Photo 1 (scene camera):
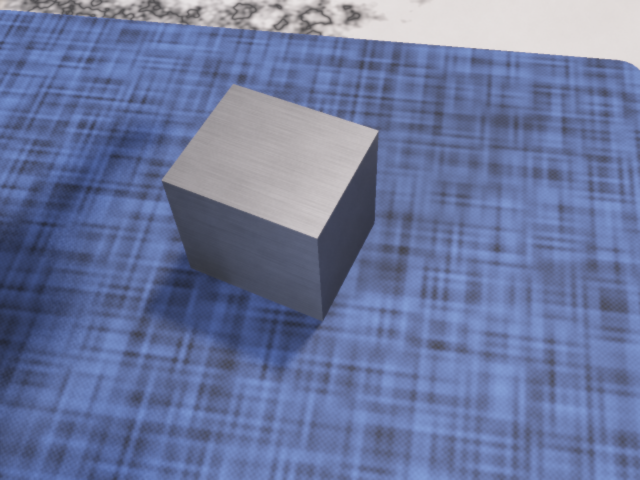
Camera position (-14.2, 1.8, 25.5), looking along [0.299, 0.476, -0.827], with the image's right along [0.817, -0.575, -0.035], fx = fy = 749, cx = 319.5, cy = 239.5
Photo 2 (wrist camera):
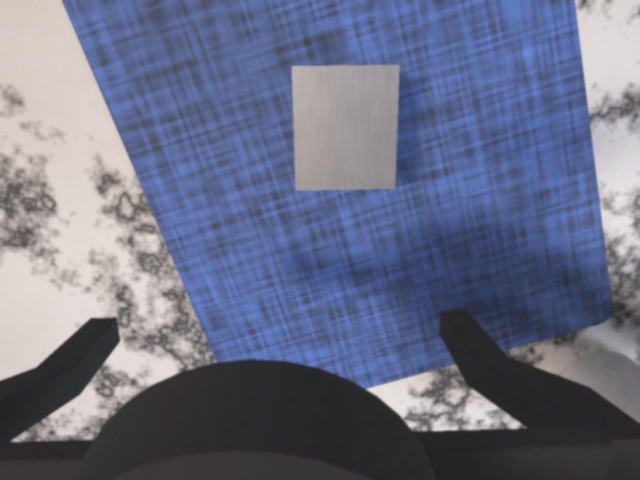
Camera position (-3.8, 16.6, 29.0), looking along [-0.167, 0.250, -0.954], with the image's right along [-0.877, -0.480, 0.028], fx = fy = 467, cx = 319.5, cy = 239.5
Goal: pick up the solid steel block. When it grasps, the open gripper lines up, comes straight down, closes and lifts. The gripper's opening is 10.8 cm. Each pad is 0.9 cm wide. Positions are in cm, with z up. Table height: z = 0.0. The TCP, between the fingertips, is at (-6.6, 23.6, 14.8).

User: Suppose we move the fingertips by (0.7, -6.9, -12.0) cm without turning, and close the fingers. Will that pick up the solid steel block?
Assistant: Yes.

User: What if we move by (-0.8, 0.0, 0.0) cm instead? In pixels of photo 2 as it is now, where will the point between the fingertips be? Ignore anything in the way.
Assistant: (300, 335)

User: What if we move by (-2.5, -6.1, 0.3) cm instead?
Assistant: (443, 207)

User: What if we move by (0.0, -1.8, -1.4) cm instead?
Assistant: (306, 267)

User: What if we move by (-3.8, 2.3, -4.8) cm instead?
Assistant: (335, 351)

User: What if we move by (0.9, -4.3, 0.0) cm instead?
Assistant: (319, 203)

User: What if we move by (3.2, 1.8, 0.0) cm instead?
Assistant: (170, 328)

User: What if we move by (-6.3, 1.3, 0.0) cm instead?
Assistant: (417, 425)

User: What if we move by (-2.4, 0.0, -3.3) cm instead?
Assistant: (336, 312)
